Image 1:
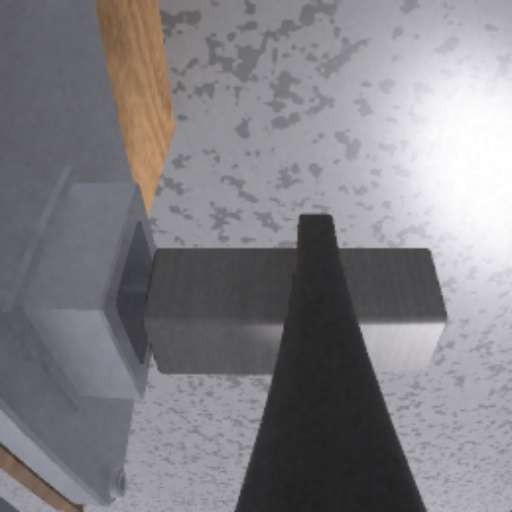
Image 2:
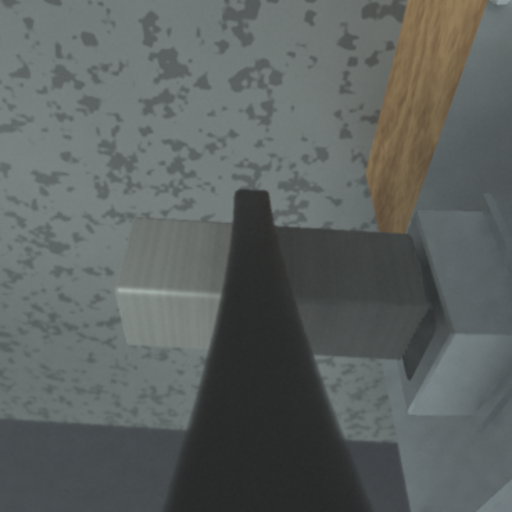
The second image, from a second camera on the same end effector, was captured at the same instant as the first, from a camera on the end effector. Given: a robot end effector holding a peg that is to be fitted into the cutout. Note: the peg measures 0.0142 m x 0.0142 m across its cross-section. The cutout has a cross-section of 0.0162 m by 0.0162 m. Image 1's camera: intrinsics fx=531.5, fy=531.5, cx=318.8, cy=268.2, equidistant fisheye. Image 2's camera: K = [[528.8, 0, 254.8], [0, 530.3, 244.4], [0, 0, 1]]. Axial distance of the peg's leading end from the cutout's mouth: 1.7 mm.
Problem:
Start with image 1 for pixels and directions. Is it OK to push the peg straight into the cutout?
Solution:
No. Swing the peg's tail end 2.1 degrees nearer to the camera, pivoting on its tip. Move the peg 3 mm toward the top of the picture and 3 mm nearer to the camera. Then slide it straight in.

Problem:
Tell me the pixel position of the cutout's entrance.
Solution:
[139, 293]

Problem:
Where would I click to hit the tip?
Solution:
[156, 311]

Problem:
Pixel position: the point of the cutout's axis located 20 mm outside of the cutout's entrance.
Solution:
[275, 295]

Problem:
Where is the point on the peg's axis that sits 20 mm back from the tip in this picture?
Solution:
[287, 312]

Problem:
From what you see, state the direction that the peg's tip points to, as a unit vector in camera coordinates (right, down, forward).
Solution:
[-1.00, 0.00, -0.08]

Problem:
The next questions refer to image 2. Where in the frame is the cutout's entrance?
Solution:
[410, 313]

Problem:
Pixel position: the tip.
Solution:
[407, 297]

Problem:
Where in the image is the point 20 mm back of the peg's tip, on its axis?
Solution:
[275, 289]

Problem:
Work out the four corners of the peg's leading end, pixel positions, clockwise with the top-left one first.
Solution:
[411, 235], [428, 308], [402, 358], [389, 288]

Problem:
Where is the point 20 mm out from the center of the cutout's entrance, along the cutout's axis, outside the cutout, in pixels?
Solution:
[284, 310]

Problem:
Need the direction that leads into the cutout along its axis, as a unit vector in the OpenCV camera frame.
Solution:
[1.00, 0.02, 0.03]

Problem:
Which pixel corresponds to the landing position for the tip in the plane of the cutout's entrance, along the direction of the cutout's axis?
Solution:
[418, 297]

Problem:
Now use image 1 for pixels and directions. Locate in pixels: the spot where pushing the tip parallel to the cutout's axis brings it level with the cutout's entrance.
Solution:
[145, 311]

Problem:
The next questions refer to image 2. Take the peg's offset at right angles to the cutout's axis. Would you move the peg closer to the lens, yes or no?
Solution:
No

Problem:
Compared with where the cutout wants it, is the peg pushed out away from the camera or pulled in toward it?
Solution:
Pulled in
